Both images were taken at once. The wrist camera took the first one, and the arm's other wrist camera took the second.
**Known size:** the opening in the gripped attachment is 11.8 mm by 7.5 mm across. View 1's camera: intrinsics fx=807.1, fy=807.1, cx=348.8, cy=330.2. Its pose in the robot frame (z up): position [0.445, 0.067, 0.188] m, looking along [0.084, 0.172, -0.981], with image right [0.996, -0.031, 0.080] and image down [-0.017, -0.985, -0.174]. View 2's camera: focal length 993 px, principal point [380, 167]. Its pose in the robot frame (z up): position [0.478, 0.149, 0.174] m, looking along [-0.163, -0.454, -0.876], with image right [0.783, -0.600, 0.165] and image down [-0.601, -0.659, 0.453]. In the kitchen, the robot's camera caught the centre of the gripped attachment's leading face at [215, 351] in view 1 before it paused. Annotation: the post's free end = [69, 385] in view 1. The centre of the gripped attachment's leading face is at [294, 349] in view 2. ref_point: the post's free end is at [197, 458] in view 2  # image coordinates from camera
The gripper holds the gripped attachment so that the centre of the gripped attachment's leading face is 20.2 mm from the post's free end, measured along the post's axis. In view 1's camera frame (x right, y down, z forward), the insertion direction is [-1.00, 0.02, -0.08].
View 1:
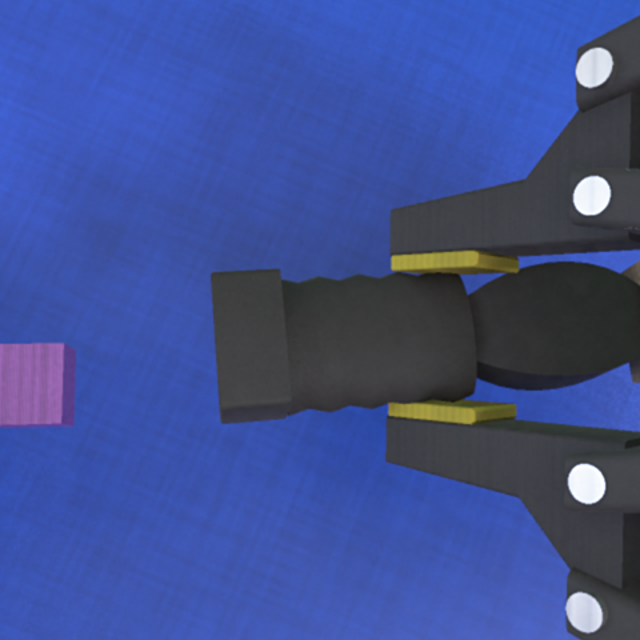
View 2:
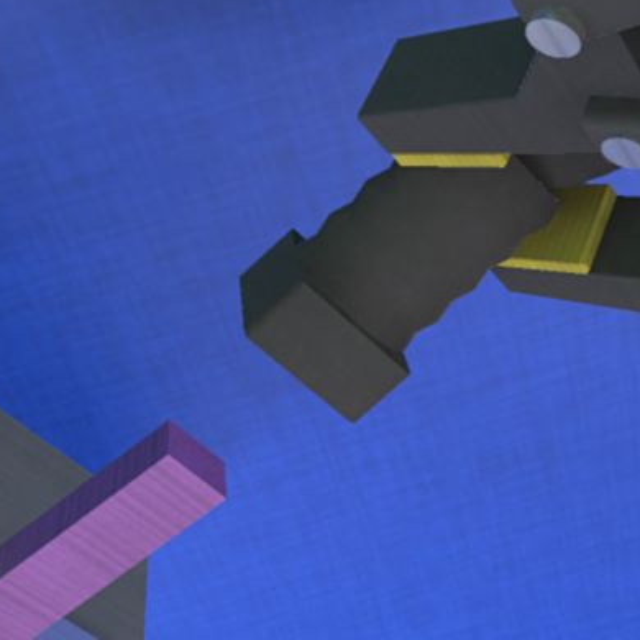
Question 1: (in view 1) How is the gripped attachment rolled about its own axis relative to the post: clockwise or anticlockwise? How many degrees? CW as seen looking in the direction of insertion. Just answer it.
4 degrees clockwise

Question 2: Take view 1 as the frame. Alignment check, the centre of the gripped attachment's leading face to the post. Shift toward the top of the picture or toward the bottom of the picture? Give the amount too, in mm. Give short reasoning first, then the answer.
Leading end at [215, 351], post at [69, 385]
Gap along the axis ≈ 20.2 mm
Pushed straight on, it lands at [70, 353]
Its miss has a component of 31.7 px toward the top of the picture
Scale that way ≈ 7.17 px/mm
Offset = 31.7 / 7.17 = 4.4 mm
Answer: 4.4 mm down

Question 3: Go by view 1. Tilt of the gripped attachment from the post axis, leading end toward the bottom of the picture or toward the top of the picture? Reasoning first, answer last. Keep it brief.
Leading end at [215, 351]
50 mm back along its center line: [547, 328]
If it were straight, that would be at [558, 344]
The difference has a component of 17.3 px toward the top of the picture
At about 6.67 px/mm, that's 17.3 / 6.67 = 2.6 mm
Its tail end leans asin(2.6 / 50) = 3° that way, so its leading end points toward the bottom of the picture
Answer: Down

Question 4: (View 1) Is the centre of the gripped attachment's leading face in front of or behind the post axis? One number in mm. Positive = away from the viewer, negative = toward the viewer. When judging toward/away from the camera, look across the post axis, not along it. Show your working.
View 1: leading end at [215, 351], post at [69, 385]
View 2: leading end at [294, 349], post at [197, 458]
Let g be the gap along the axis, d the offset away from view 1's camera, and s the offset downward in view 1
s ≈ -4.4 mm
In view 1 it looks 19.7 mm out along the axis: 0.97 g + 0.25 d = 19.7
In view 2 it looks -3.8 mm across the axis (down is positive): -0.67 d + 0.74 s = -3.8
Solving: g = 20.1 mm, d = 0.8 mm
Answer: 0.8

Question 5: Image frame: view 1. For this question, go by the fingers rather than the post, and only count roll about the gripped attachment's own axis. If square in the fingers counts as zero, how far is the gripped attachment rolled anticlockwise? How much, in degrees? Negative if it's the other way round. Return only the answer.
-14

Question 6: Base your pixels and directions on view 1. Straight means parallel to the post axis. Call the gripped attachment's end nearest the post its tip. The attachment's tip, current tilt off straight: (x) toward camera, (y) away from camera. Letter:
x

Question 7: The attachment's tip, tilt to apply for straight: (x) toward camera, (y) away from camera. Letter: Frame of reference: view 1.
y
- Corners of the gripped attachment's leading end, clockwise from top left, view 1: [210, 269], [212, 300], [220, 425], [219, 410]
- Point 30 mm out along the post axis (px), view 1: [285, 380]
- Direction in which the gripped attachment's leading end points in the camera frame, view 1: [-0.99, 0.07, -0.16]
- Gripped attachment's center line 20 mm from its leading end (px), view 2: [412, 244]
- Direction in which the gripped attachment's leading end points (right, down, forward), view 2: [-0.73, 0.67, 0.13]
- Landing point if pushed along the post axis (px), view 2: [174, 438]

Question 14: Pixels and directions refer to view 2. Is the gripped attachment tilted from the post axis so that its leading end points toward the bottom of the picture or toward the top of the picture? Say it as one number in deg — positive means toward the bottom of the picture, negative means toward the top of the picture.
5
